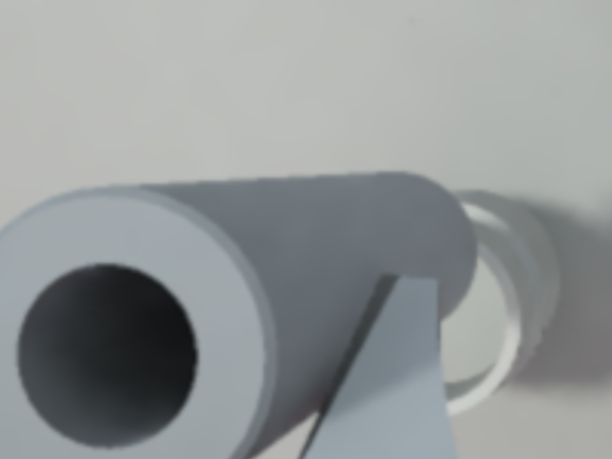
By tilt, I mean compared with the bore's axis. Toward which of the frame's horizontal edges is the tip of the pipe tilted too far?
Toward the bottom edge
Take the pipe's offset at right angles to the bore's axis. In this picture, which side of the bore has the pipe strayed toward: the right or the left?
It has strayed toward the right.
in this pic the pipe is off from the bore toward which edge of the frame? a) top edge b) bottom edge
a
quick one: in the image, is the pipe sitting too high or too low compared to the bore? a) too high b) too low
a
